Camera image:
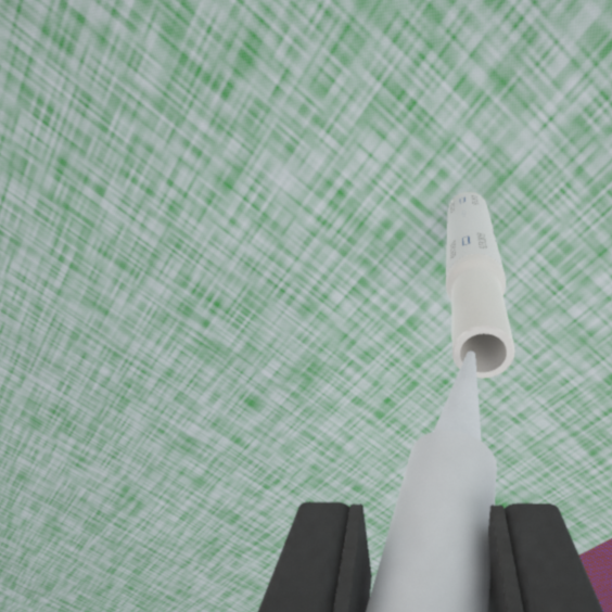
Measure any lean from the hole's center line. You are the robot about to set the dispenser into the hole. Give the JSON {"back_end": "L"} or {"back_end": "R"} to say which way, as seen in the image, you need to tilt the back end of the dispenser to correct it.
{"back_end": "R"}
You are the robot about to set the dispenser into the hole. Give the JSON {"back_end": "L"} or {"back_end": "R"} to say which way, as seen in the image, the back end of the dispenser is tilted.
{"back_end": "L"}
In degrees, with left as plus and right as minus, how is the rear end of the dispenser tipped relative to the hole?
+7°
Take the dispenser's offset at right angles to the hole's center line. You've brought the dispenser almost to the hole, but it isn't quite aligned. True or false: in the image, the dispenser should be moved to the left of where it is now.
False
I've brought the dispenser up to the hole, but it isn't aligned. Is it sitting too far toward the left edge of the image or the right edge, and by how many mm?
The left edge, 3.0 mm
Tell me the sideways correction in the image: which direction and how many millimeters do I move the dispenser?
Right, 3.0 mm
